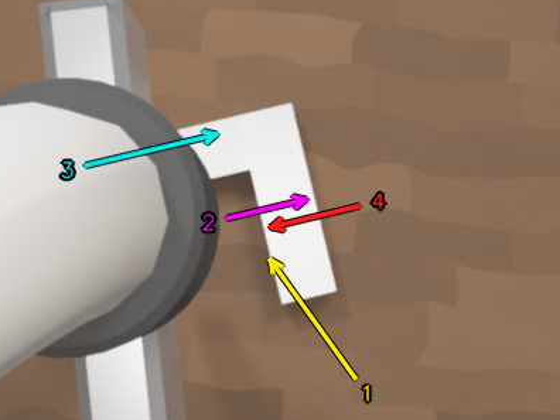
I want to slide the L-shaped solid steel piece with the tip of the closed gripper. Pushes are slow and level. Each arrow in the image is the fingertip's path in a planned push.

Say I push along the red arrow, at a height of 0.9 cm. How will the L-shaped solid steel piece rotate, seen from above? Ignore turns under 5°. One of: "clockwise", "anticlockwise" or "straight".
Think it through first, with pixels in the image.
The push goes from [358, 206] to [271, 227].
In the image, it goes mostly left.
The center of mass is at [266, 189].
The push's line passes below the center of mass.
Pushing left, below the center of mass, turns it clockwise.
Answer: clockwise
